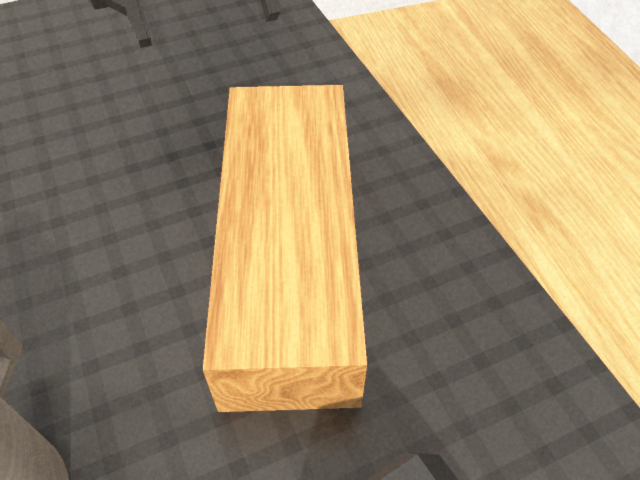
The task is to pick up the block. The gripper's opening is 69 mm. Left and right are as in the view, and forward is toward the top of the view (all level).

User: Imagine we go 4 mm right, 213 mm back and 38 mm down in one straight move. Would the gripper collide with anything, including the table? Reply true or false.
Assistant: true
